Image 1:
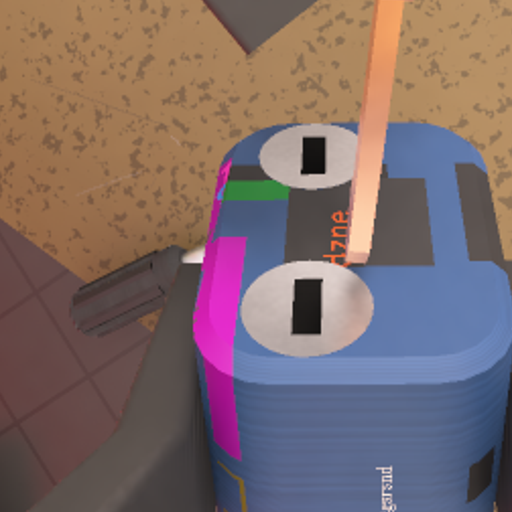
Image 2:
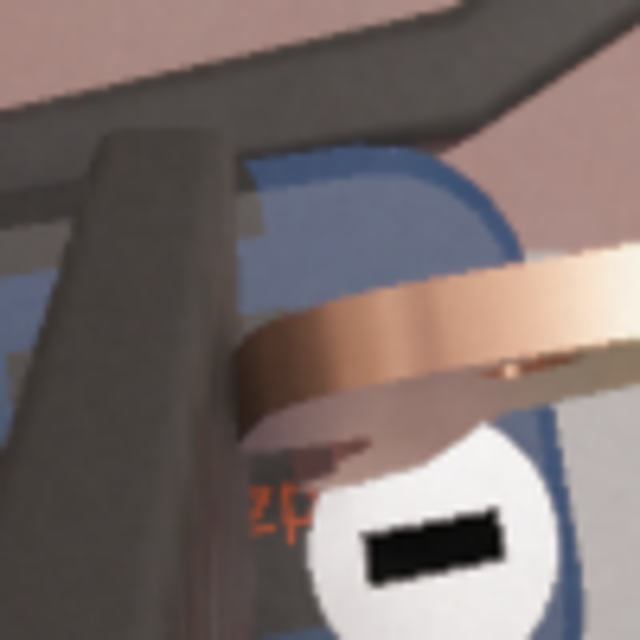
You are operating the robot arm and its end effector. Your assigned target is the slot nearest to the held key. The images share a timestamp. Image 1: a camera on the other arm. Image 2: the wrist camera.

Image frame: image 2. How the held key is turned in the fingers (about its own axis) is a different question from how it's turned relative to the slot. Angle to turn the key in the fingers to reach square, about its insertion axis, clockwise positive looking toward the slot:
+11°
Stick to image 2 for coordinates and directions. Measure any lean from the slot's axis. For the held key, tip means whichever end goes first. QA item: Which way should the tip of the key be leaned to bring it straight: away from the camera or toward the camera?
The tip should be leaned 8° toward the camera.
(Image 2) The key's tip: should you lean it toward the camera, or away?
toward
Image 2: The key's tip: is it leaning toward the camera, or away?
away
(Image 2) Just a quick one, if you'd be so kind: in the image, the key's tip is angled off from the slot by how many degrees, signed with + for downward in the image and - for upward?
+5°
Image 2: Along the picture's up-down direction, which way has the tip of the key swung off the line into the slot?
Downward
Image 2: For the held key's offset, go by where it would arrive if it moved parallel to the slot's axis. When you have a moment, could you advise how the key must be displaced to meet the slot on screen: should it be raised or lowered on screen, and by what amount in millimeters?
Lowered, 4 mm
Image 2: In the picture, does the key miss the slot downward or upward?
It misses upward in the picture.
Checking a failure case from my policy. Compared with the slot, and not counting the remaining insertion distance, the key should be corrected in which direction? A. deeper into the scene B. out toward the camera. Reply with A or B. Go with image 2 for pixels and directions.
A
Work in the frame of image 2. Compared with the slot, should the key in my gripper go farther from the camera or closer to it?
It should go farther from the camera.
